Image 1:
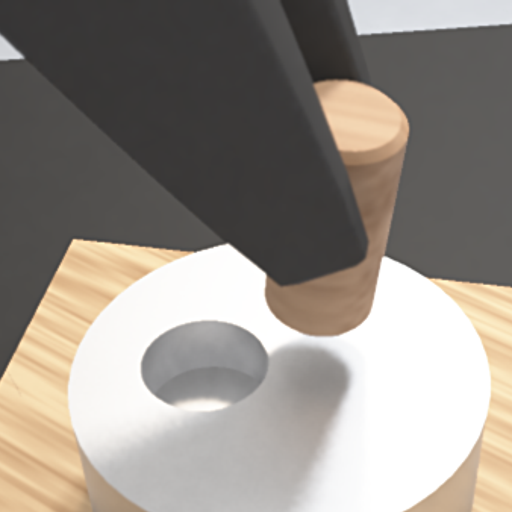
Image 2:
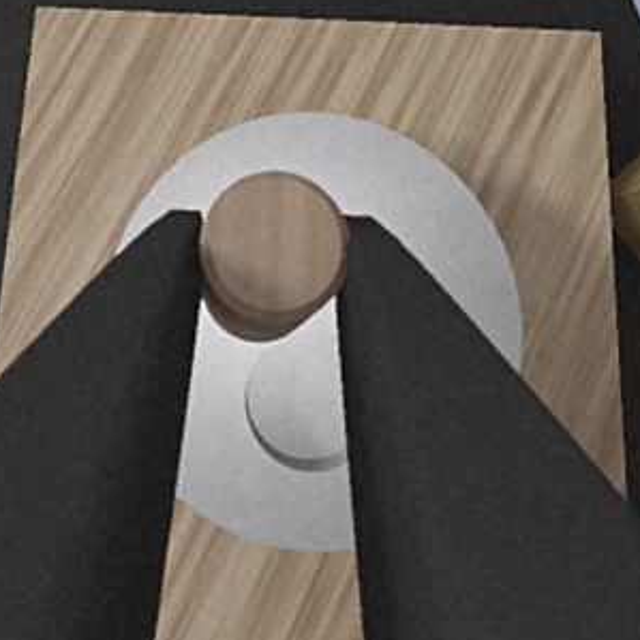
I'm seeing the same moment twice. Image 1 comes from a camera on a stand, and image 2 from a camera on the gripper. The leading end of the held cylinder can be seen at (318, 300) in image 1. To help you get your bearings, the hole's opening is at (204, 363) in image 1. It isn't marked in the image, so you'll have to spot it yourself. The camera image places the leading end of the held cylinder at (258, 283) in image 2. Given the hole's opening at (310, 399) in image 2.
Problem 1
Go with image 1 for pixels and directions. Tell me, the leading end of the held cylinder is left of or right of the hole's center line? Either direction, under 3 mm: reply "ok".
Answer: right

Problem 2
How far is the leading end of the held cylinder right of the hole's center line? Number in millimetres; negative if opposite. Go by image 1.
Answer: 23

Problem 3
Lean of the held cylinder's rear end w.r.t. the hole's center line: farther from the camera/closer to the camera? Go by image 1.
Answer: closer

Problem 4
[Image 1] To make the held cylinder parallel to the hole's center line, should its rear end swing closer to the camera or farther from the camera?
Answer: farther

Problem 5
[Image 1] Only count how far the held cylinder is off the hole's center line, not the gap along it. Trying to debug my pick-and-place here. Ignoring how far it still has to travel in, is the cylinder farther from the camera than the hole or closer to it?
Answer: Farther

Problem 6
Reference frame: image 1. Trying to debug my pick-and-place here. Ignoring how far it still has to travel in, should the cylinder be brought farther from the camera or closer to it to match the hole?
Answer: Closer
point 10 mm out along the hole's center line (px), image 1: (200, 326)
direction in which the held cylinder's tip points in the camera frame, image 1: [-0.11, 0.64, 0.76]
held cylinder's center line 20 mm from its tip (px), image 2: (265, 267)
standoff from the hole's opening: 10 mm
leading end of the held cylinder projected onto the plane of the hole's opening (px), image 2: (258, 283)
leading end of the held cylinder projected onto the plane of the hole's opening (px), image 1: (318, 337)
